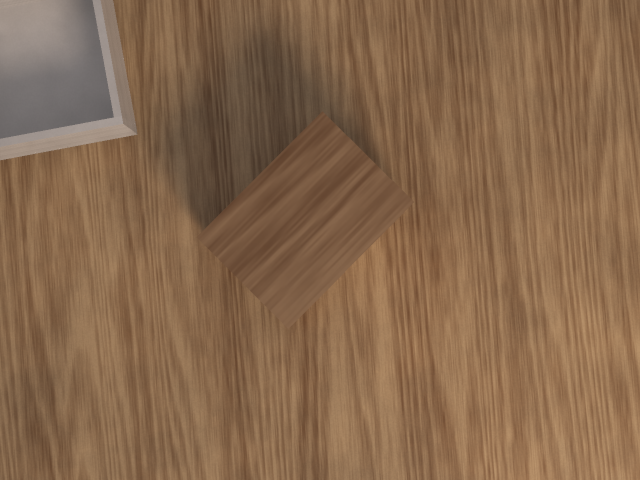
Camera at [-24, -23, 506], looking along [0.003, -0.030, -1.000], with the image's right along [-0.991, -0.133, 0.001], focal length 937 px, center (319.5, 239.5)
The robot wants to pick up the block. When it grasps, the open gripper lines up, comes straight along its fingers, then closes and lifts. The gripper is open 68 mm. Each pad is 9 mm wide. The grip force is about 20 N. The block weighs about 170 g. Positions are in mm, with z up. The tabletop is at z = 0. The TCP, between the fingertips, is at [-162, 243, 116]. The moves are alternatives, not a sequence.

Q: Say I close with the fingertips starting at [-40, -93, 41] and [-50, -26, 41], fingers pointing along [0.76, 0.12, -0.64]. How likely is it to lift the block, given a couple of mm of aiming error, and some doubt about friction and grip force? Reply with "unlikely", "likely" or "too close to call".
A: unlikely

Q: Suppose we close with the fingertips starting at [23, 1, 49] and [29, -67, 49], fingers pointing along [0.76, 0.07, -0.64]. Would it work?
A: No.
